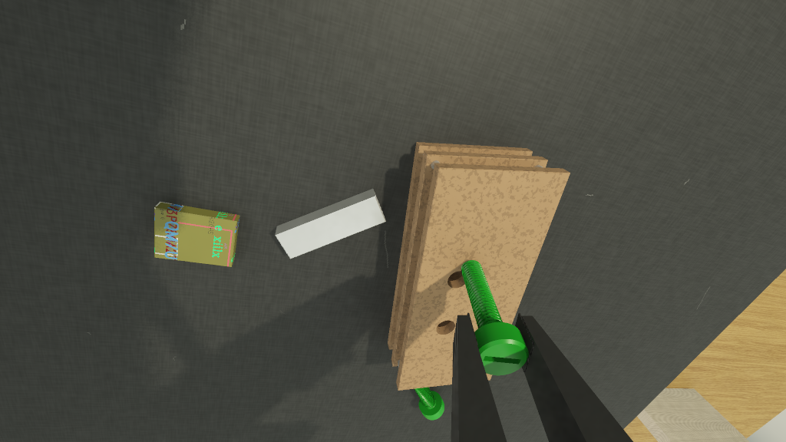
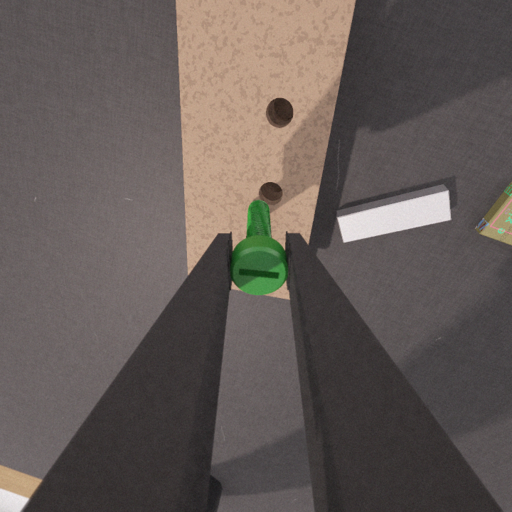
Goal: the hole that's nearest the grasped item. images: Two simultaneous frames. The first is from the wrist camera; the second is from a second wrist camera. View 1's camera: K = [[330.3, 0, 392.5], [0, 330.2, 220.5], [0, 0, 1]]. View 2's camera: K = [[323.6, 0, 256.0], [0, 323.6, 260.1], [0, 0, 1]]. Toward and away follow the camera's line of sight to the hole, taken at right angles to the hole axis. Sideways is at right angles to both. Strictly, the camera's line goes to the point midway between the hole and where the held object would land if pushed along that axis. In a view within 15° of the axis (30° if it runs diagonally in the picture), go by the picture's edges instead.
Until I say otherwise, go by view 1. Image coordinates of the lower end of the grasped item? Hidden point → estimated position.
(470, 267)
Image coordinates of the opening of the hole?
(458, 279)
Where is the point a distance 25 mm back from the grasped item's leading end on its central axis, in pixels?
(481, 297)
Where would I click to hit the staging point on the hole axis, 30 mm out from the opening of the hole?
(478, 316)
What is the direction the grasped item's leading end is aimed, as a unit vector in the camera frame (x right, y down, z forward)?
[0.00, -0.50, 0.87]
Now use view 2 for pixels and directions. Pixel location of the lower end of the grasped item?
(258, 209)
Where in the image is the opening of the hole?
(270, 193)
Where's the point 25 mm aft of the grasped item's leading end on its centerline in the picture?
(258, 230)
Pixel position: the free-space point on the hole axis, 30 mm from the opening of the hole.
(260, 216)
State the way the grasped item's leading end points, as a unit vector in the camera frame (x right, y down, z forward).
[0.00, -0.53, 0.85]
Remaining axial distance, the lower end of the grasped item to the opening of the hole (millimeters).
1.2 mm
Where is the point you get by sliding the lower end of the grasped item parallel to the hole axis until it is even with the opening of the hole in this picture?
(259, 208)
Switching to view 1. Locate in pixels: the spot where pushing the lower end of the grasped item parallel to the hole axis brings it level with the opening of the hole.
(470, 266)
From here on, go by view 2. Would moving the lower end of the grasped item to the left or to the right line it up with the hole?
right
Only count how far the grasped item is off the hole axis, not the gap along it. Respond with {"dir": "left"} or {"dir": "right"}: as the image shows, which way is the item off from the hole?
{"dir": "left"}
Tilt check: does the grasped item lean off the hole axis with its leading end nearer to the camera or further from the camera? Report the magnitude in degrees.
4 degrees further
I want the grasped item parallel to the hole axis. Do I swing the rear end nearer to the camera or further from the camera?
further
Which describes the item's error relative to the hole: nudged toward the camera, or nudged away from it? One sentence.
It's nudged away from the camera.
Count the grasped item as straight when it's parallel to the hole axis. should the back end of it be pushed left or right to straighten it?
left
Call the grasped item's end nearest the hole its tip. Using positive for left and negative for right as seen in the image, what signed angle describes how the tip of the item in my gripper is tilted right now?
10°
